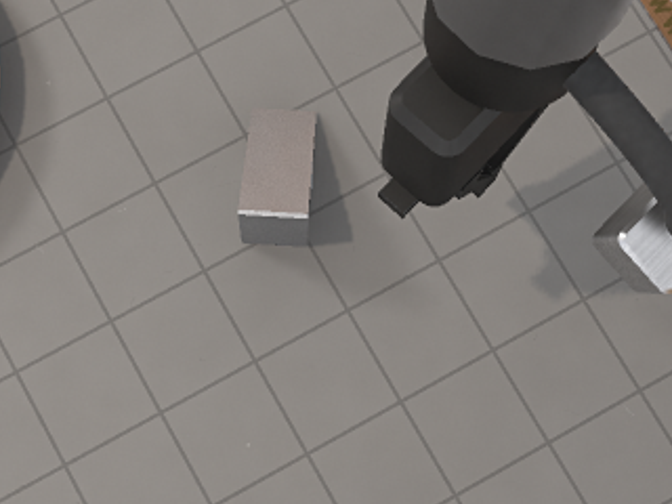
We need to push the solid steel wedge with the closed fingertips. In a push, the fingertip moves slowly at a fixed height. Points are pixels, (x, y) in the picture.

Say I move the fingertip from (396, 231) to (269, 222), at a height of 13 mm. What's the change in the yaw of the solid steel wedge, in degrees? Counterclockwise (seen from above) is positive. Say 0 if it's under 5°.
-48
